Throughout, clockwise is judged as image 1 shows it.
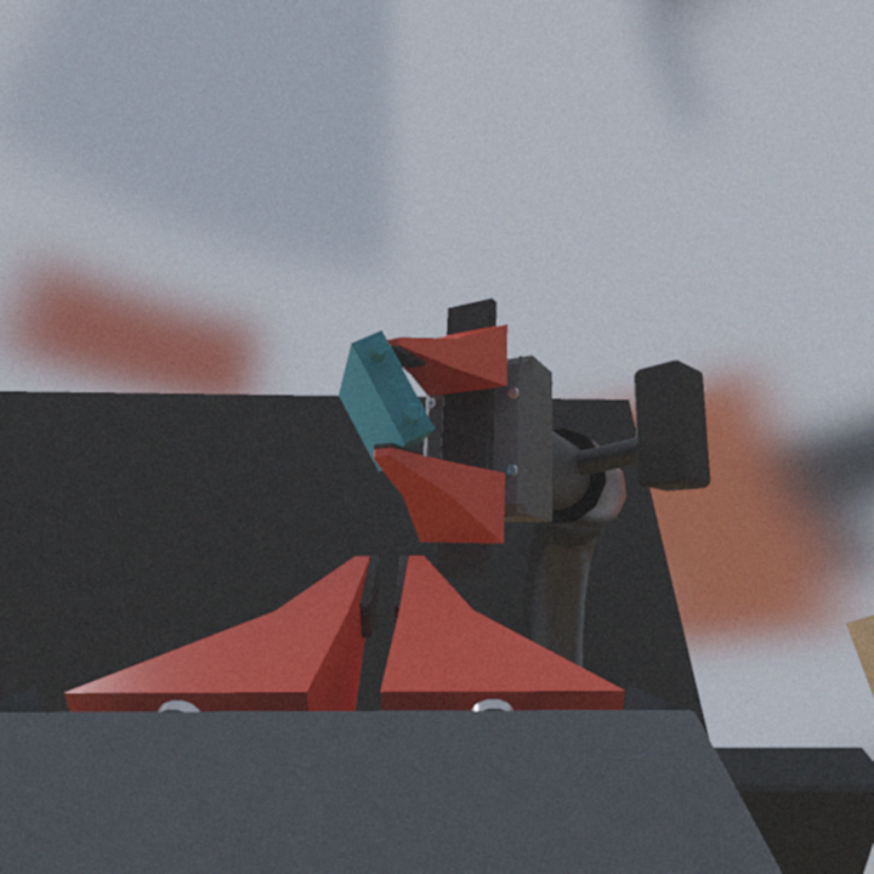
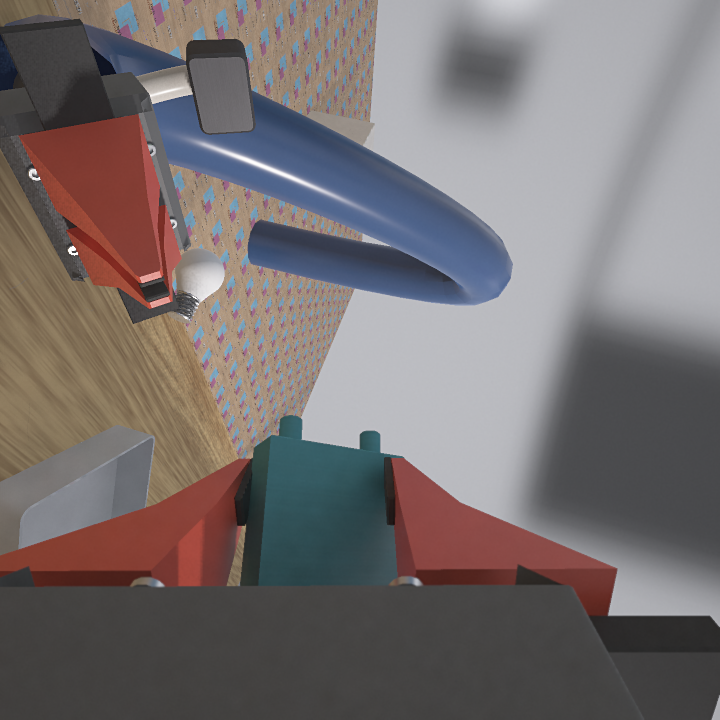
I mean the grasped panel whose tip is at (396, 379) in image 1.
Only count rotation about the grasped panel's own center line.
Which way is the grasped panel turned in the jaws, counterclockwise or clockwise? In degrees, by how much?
32° counterclockwise
